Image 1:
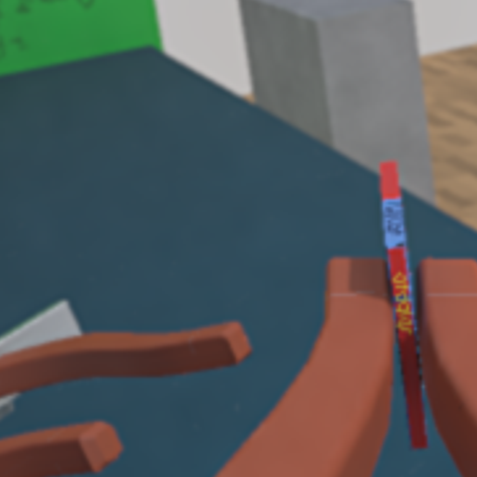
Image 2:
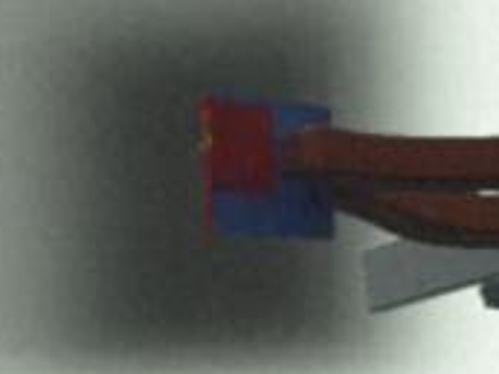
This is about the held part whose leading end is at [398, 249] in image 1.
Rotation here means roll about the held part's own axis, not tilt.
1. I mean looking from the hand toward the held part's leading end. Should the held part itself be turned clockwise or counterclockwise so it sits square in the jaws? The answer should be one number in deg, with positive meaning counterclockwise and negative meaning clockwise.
-8
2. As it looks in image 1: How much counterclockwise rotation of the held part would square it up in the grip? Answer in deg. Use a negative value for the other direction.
-8
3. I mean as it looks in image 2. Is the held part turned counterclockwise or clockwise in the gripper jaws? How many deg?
8 deg clockwise
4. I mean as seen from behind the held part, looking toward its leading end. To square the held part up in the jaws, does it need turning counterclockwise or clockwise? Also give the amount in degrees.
8 deg clockwise
